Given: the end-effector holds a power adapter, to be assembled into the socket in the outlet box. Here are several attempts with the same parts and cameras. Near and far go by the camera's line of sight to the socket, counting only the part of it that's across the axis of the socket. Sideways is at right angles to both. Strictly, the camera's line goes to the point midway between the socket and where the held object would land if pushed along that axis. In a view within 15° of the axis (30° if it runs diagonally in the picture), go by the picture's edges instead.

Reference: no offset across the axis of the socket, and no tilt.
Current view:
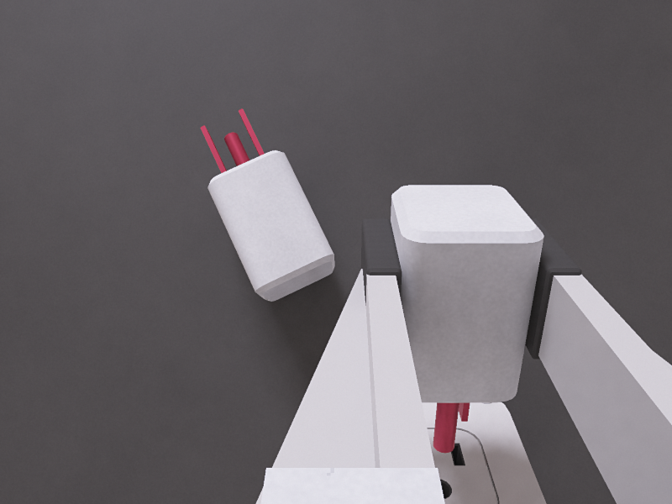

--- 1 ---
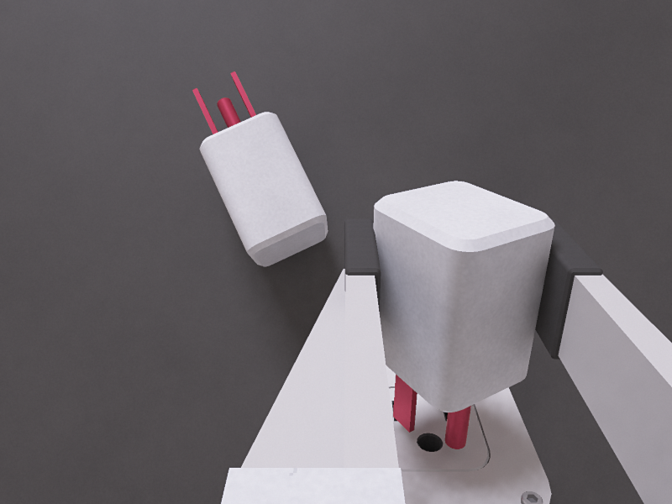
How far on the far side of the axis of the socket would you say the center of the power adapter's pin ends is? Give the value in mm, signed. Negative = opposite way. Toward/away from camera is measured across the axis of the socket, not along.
-3.3
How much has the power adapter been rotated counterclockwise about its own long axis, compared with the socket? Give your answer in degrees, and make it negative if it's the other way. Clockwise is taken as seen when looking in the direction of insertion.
+32
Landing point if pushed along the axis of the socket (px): [437, 436]
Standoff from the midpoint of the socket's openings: 2.7 mm

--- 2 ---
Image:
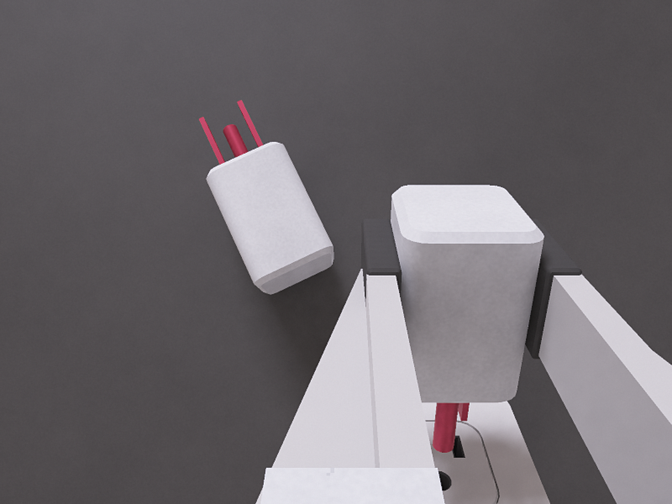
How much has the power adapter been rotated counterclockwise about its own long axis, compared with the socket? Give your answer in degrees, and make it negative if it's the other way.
0
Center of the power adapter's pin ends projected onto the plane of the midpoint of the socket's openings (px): [435, 461]
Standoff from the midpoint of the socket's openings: 10.7 mm

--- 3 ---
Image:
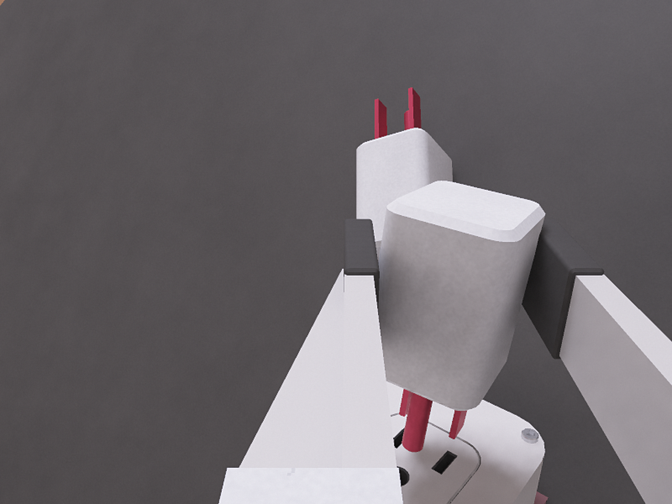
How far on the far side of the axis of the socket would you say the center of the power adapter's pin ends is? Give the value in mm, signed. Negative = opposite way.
-0.5
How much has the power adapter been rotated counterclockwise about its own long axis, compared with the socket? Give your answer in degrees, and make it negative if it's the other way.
+9
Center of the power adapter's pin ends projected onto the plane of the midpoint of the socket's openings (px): [419, 464]
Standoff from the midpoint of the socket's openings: 10.0 mm

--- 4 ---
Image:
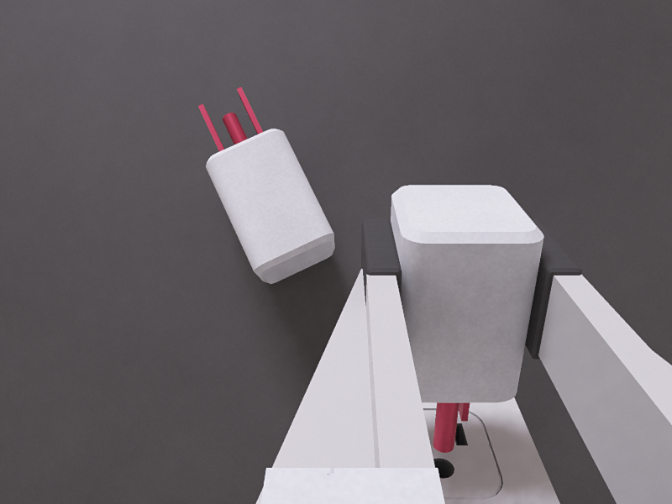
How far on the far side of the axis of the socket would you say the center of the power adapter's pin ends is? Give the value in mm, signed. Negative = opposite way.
0.0
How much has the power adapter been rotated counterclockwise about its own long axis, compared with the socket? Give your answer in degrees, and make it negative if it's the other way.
0
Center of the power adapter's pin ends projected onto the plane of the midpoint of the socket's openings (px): [436, 449]
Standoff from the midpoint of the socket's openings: 6.7 mm

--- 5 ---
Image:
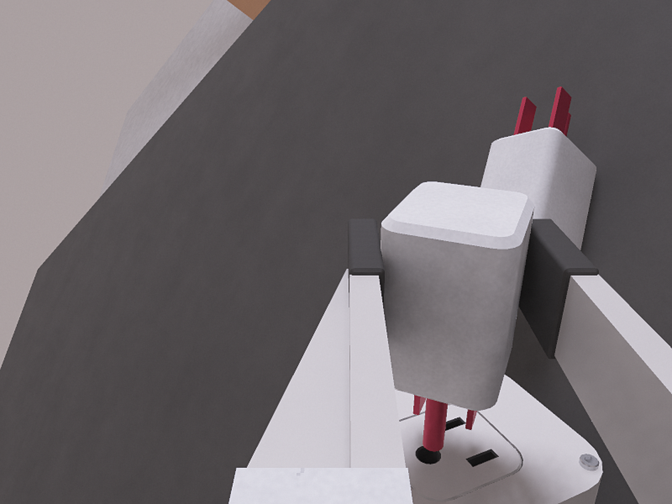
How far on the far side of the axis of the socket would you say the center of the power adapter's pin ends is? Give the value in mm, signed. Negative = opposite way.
-1.9
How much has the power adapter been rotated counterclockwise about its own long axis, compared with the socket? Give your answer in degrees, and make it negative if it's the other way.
+41
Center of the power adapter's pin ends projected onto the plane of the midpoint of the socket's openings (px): [437, 450]
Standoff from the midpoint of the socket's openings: 6.9 mm

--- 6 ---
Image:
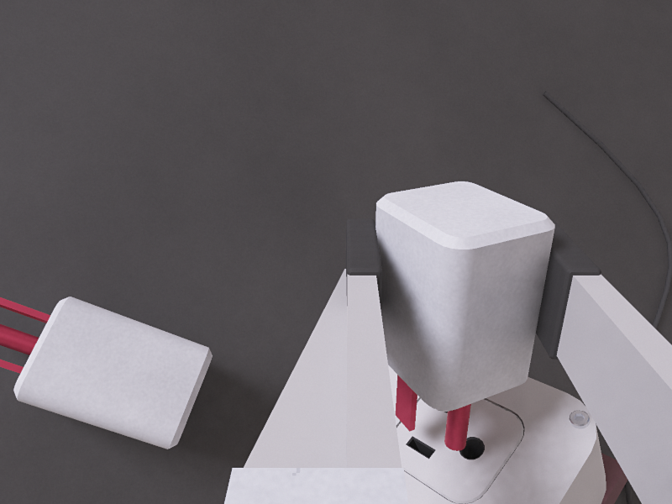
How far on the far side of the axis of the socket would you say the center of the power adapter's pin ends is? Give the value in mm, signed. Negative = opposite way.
-1.6
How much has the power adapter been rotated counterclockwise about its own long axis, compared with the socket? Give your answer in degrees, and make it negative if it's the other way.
-16
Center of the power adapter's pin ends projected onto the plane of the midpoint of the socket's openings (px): [447, 445]
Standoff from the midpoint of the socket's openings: 7.2 mm

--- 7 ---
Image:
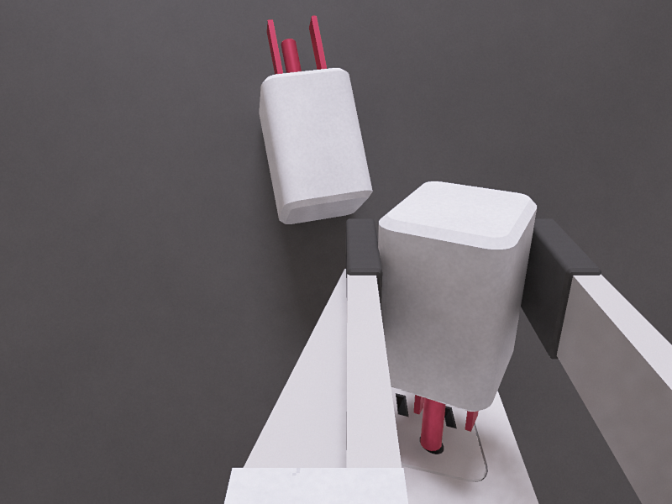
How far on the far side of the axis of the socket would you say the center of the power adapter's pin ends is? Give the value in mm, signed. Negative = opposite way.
-2.6
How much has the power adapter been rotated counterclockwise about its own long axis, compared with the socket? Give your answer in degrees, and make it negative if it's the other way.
-27
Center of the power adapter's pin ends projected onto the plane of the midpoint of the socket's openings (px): [434, 437]
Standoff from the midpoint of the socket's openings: 2.9 mm
